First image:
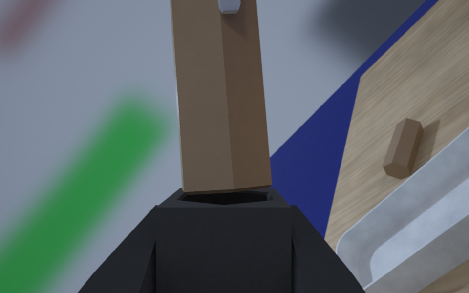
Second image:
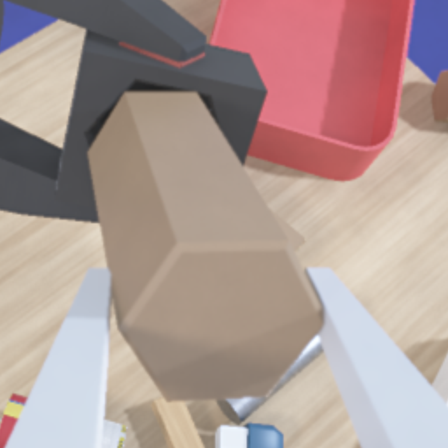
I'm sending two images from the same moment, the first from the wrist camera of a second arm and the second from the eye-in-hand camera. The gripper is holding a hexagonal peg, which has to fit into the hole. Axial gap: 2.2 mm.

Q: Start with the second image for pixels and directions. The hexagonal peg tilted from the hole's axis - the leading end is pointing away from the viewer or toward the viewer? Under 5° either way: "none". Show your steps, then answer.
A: Leading end at (157, 150)
50 mm back along its center line: (188, 231)
If it were straight, that would be at (166, 243)
The difference has a component of 9.0 px toward the viewer
At about 3.91 px/mm, that's 9.0 / 3.91 = 2.3 mm
Its rear end leans asin(2.3 / 50) = 3° that way, so its leading end points away from the viewer
Final answer: none
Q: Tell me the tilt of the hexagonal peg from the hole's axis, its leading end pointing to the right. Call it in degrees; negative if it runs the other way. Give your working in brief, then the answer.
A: Leading end at (157, 150)
50 mm back along its center line: (188, 231)
If it were straight, that would be at (166, 243)
The difference has a component of 22.8 px to the right
At about 4.53 px/mm, that's 22.8 / 4.53 = 5.0 mm
Its rear end leans asin(5.0 / 50) = 6° that way, so its leading end points to the left
Final answer: -6
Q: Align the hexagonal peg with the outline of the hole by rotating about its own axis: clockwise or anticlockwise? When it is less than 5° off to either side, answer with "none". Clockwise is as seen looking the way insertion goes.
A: clockwise
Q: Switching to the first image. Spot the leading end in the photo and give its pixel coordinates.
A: (225, 190)
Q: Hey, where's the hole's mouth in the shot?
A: (225, 195)
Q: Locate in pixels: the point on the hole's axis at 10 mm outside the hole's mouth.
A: (225, 171)
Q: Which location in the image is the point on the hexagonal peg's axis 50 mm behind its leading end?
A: (216, 68)
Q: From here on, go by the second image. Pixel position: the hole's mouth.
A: (157, 147)
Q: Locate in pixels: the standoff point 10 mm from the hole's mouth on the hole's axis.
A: (159, 163)
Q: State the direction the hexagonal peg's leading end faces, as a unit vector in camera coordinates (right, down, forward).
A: [-0.12, -0.46, 0.88]
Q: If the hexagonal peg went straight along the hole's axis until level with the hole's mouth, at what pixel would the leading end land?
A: (156, 146)
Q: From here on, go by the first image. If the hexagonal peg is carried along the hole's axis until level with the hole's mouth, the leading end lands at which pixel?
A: (225, 196)
